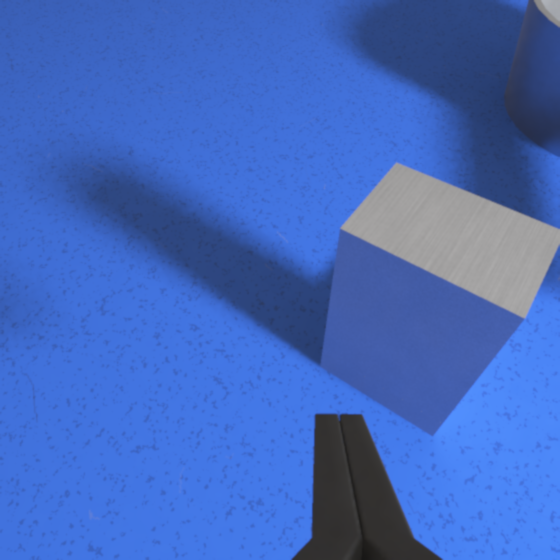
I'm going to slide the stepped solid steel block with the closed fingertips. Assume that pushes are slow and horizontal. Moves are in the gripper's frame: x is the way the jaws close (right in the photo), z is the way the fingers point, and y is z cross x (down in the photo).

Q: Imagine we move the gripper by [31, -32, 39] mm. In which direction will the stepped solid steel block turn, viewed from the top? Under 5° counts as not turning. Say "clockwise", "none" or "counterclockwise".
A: none
